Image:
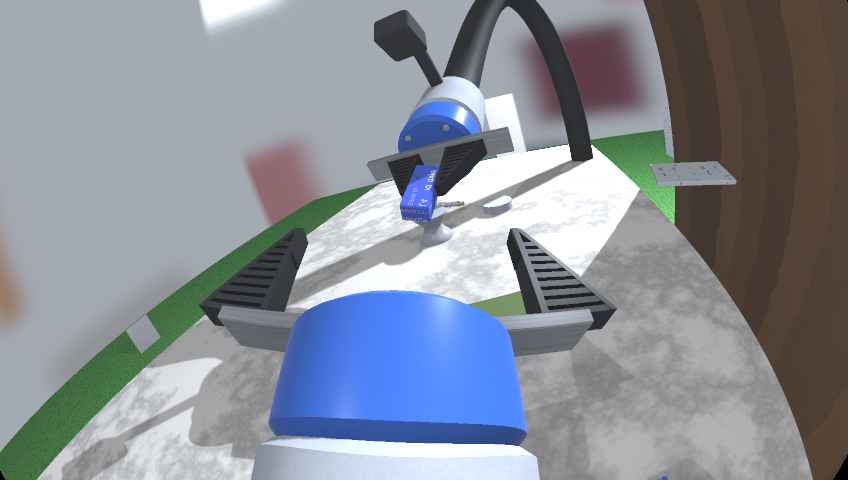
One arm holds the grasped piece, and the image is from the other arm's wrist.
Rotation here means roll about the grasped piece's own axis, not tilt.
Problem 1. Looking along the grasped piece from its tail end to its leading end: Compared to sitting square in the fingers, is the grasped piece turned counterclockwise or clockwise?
counterclockwise
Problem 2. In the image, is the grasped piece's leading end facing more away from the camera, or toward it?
toward
